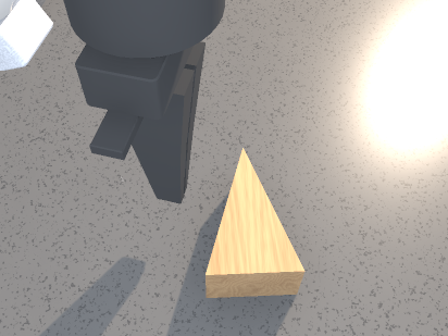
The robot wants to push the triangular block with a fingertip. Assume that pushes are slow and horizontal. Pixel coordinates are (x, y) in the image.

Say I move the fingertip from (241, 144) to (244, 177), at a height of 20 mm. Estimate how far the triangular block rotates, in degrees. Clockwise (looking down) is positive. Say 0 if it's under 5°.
0

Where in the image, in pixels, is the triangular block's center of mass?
(249, 240)

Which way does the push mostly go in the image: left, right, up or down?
down
